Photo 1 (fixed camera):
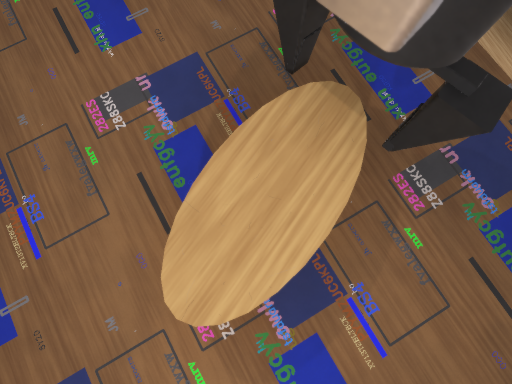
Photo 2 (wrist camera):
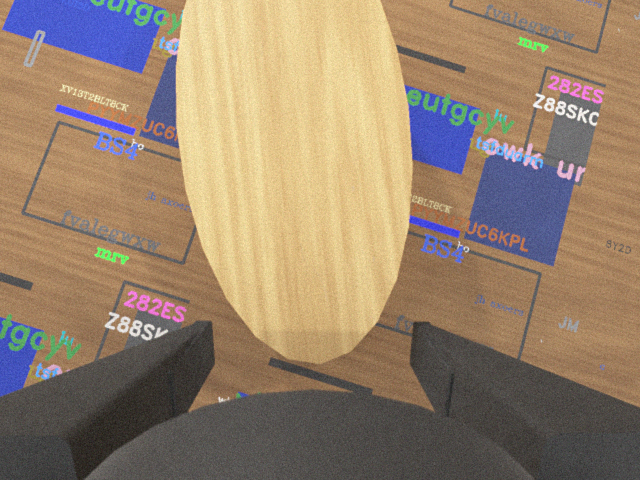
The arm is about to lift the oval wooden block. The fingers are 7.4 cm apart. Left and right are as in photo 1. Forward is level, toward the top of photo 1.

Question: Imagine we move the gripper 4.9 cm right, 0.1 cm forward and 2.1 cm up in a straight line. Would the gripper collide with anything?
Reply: No
